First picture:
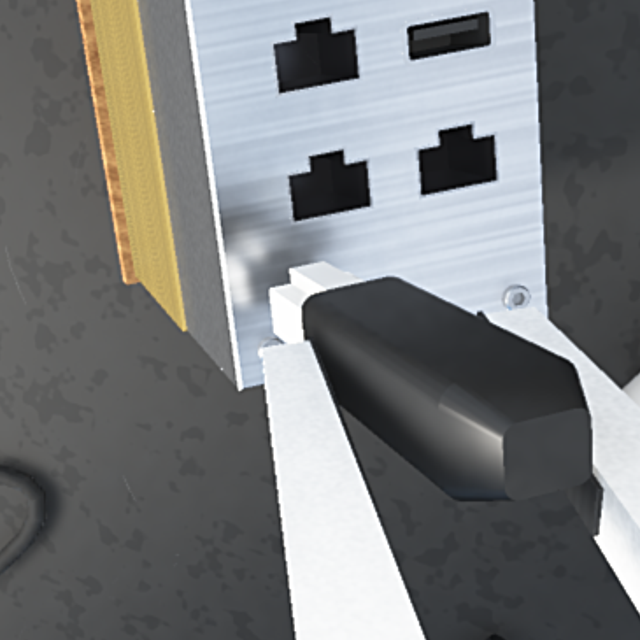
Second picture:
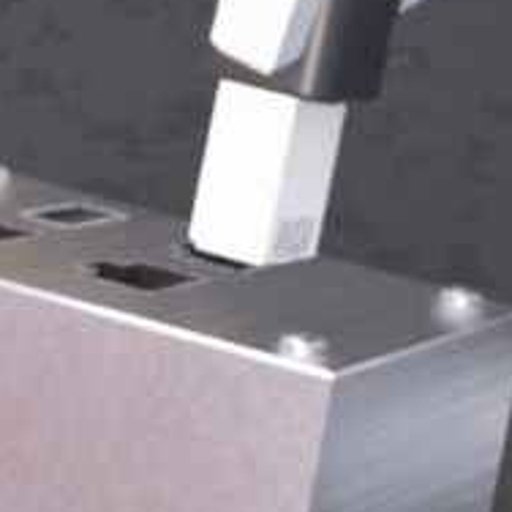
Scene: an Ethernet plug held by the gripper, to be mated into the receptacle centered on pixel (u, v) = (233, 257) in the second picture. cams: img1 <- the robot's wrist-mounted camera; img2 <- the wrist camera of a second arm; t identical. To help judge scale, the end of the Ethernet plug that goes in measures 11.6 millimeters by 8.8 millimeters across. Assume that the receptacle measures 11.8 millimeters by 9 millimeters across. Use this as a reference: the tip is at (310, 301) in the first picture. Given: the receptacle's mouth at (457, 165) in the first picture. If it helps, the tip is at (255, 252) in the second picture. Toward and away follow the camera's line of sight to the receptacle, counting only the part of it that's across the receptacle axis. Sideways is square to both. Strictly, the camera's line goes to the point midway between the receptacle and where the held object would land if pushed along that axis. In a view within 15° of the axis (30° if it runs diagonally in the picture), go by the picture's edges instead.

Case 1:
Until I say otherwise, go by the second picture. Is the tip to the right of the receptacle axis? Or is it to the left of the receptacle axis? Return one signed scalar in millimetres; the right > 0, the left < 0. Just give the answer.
+1.9

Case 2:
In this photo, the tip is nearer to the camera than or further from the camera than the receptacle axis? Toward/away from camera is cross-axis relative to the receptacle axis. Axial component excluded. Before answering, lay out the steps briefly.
The second picture: tip at (255, 252), receptacle at (233, 257)
The first picture: tip at (310, 301), receptacle at (457, 165)
Let g be the gap along the axis, d the offset away from the second picture's camera, and s the offset to the right in the second picture
s ≈ 1.9 mm
In the second picture it looks 0.8 mm out along the axis: 0.98 g + 0.18 d = 0.8
In the first picture it looks 23.1 mm across the axis (down is positive): -0.73 d + 0.68 s = 23.1
Solving: g = 6.3 mm, d = -29.9 mm
Answer: Nearer

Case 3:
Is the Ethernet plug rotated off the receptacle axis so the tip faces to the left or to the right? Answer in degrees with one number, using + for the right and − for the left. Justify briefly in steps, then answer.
Tip at (255, 252)
10 mm back along its center line: (277, 144)
If it were straight, that would be at (275, 143)
The difference has a component of 2.8 px to the right
At about 11.2 px/mm, that's 2.8 / 11.2 = 0.2 mm
Its tail end leans asin(0.2 / 10) = 1° that way, so its tip points to the left
Answer: -1
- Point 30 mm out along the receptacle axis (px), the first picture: (580, 195)
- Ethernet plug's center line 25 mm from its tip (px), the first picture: (390, 353)
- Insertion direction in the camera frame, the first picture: [-0.14, -0.27, 0.95]
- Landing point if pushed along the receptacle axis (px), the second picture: (243, 321)
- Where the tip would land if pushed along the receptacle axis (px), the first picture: (295, 291)
